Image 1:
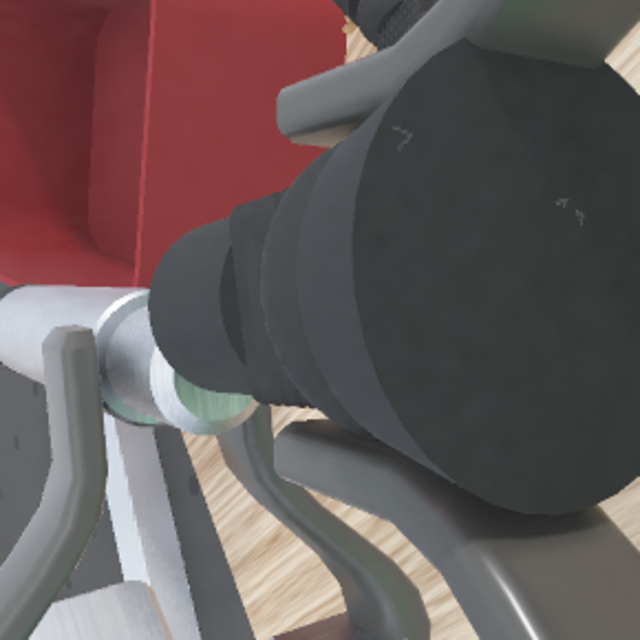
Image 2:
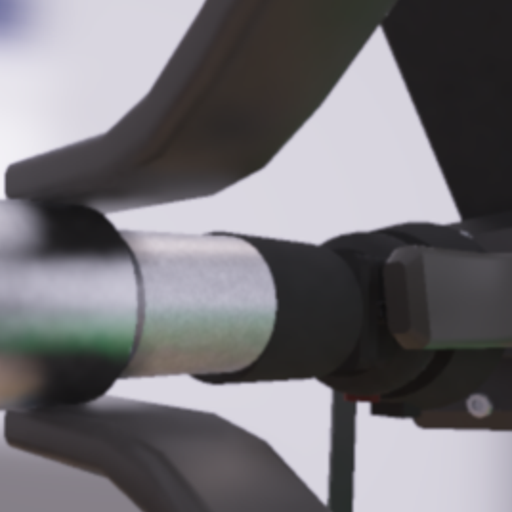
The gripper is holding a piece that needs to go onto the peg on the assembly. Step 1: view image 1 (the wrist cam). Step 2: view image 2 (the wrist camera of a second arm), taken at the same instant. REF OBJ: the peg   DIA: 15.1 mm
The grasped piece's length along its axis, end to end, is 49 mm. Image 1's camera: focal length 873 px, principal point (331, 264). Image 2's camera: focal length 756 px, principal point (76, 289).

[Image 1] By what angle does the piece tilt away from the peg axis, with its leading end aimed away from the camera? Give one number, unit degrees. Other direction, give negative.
0

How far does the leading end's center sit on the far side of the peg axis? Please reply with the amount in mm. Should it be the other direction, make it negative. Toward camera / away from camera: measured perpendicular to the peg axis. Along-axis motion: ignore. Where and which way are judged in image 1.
-1.7

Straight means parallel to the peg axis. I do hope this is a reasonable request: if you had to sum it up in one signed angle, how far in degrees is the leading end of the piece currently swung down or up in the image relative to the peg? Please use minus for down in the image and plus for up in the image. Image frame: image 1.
-5°

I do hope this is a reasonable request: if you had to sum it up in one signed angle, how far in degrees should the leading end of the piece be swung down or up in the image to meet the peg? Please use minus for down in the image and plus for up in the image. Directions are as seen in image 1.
+5°

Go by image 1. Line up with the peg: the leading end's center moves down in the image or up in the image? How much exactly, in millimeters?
down, 7.6 mm

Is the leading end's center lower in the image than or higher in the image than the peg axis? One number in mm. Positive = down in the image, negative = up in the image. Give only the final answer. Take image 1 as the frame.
-7.6
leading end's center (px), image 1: (229, 306)
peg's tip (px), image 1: (218, 372)
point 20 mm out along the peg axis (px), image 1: (300, 392)
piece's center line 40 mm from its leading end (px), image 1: (460, 277)
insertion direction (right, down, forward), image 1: [-0.51, 0.01, 0.86]
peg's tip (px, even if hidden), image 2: (235, 304)
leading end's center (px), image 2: (211, 307)
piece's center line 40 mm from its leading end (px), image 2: (380, 314)
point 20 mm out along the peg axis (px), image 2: (345, 303)
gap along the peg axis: 3.8 mm
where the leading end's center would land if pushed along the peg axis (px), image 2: (188, 307)
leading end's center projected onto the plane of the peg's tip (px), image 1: (215, 306)

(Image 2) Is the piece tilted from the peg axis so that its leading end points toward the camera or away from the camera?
toward
